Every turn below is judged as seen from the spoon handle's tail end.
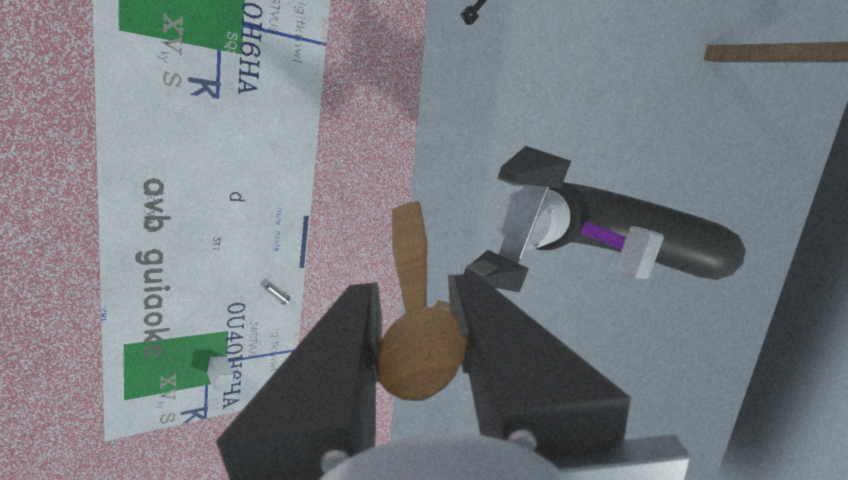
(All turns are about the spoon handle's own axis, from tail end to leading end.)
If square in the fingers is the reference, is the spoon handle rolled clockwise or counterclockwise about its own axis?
counterclockwise

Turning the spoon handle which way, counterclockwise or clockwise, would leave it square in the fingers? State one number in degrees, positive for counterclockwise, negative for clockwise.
-14

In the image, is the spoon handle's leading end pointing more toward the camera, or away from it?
away
